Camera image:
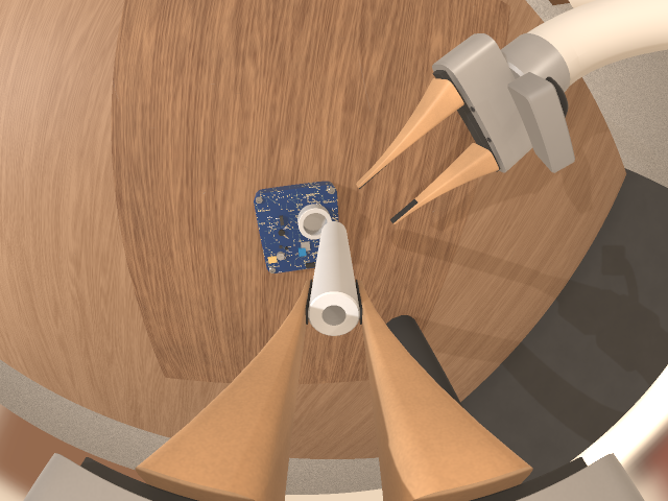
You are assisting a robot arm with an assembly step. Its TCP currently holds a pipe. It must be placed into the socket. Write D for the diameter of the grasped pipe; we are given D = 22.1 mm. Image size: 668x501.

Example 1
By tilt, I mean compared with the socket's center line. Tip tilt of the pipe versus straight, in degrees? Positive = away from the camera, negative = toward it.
+13.4°
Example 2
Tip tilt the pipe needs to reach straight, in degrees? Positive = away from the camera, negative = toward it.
-13.4°
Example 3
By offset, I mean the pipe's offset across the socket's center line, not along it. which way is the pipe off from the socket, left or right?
right
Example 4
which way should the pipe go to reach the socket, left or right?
left
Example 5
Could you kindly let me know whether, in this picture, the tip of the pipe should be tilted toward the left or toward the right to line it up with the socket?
The tip should be tilted toward the left.
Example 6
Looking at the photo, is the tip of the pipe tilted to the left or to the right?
To the right.
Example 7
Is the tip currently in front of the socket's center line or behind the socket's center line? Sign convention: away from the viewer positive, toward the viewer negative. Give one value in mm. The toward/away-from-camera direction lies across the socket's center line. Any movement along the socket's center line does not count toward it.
4.0
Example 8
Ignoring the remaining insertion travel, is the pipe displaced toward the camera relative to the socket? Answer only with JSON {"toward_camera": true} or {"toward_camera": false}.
{"toward_camera": false}
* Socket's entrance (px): [315, 224]
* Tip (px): [333, 233]
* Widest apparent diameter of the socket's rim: 25 px
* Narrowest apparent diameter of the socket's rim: 22 px
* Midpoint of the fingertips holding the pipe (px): [333, 285]
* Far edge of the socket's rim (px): [319, 234]
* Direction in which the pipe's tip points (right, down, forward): [0.00, -0.31, 0.95]
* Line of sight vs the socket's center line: 24.3 degrees
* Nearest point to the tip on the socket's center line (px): [318, 234]
